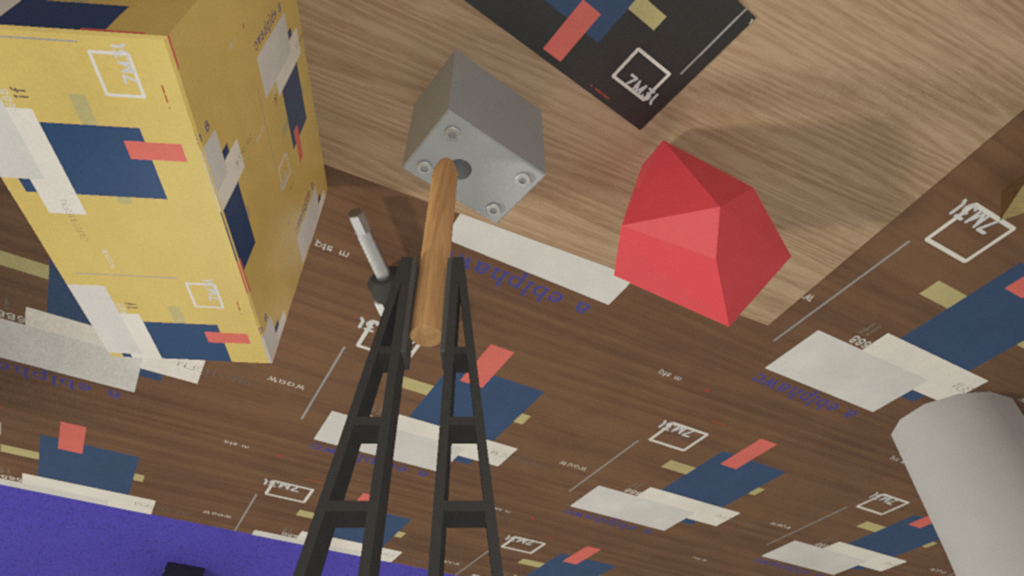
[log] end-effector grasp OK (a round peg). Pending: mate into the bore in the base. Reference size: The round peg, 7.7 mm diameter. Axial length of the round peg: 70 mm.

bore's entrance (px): (459, 169)
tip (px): (446, 164)
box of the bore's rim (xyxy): [446, 159, 471, 179]
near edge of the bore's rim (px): (460, 159)
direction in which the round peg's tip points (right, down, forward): [0.00, -0.72, 0.69]
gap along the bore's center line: 8.0 mm
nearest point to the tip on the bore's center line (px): (458, 184)
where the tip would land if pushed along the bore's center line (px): (447, 150)

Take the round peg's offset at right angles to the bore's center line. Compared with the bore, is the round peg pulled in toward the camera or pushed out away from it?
Pulled in

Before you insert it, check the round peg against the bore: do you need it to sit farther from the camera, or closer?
Farther

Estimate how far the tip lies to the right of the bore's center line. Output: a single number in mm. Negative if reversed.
-4.3

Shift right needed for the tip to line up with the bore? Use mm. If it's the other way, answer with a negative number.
+4.3

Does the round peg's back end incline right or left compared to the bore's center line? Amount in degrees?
0°
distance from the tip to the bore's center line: 8.2 mm
